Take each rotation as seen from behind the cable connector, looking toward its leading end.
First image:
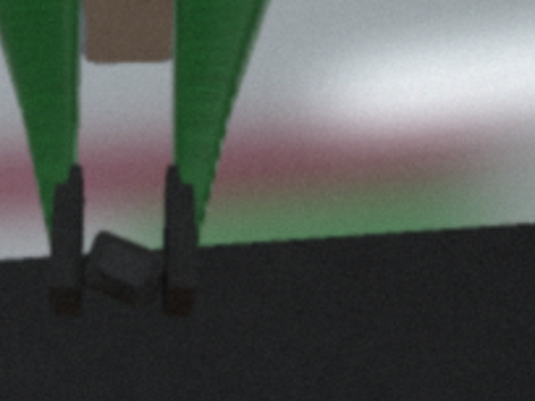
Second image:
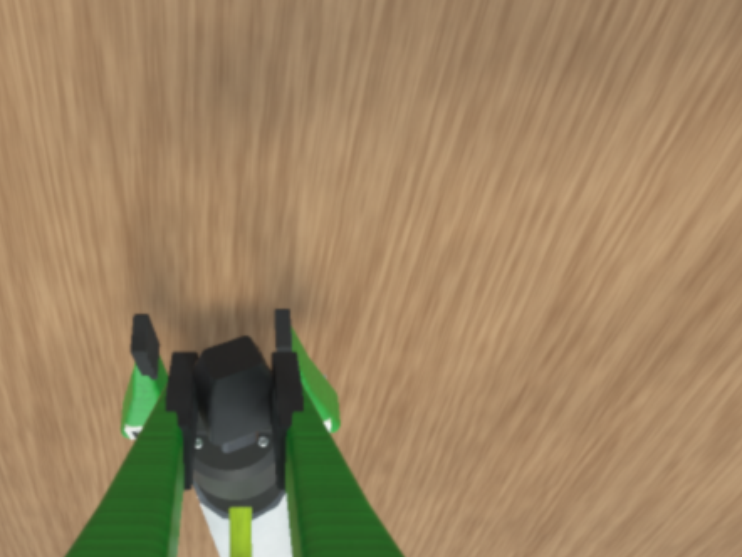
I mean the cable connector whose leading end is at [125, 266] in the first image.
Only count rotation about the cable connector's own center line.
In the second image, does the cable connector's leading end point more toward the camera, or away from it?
Away
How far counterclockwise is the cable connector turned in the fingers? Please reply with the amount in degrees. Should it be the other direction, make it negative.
21
